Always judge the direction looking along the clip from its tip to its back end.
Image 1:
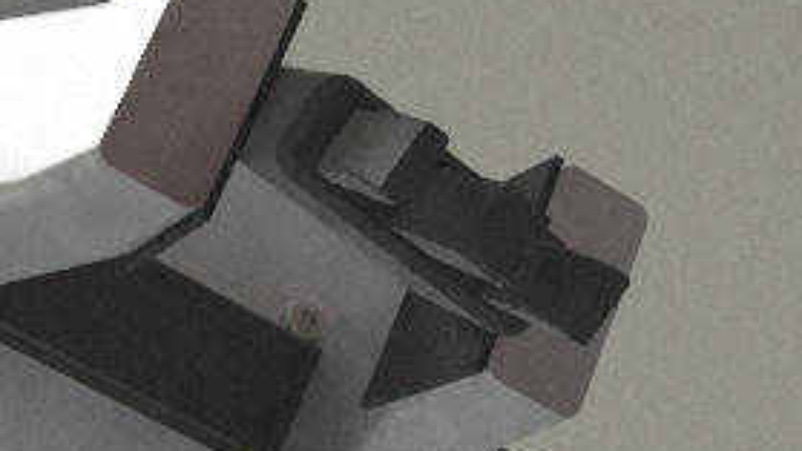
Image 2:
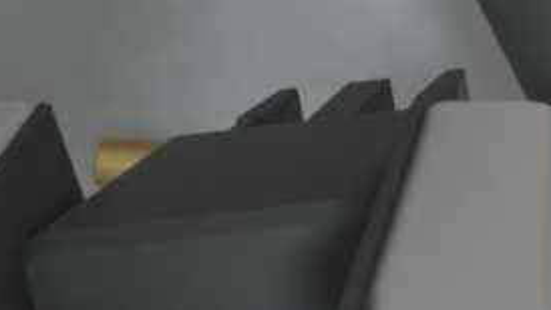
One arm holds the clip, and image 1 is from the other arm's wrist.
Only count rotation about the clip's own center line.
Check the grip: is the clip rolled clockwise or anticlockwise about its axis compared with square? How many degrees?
clockwise, 7°

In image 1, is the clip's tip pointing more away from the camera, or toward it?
toward

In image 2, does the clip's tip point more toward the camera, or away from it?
away
